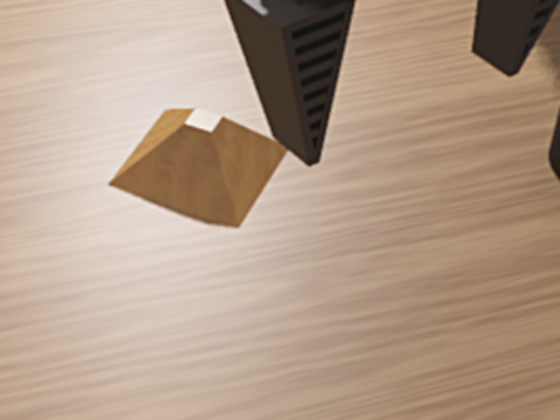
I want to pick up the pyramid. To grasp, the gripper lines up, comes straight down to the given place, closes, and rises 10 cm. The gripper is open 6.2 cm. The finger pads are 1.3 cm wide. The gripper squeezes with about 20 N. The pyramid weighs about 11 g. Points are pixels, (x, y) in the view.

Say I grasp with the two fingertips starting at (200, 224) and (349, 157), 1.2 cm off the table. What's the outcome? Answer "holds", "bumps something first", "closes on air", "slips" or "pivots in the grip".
closes on air
